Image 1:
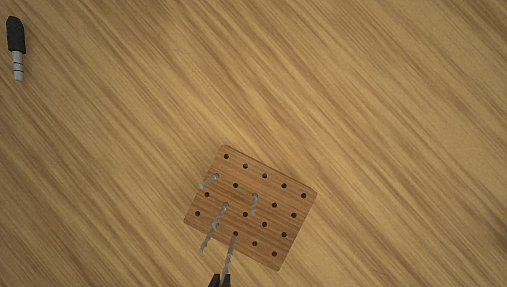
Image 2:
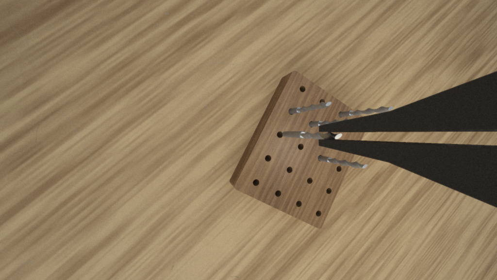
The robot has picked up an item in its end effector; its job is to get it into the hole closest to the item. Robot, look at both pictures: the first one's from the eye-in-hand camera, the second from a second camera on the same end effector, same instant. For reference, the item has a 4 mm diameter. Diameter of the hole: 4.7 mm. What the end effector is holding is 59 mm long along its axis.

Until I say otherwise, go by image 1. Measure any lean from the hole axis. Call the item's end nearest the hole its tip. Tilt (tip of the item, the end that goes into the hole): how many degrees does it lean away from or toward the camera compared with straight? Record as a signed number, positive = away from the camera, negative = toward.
-2°
